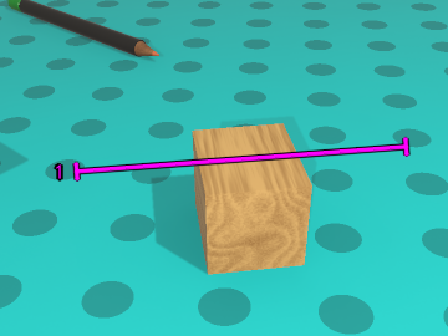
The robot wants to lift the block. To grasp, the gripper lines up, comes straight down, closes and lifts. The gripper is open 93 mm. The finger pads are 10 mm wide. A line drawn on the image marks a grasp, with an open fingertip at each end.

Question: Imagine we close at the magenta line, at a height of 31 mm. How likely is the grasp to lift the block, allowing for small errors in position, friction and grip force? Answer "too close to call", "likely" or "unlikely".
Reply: unlikely
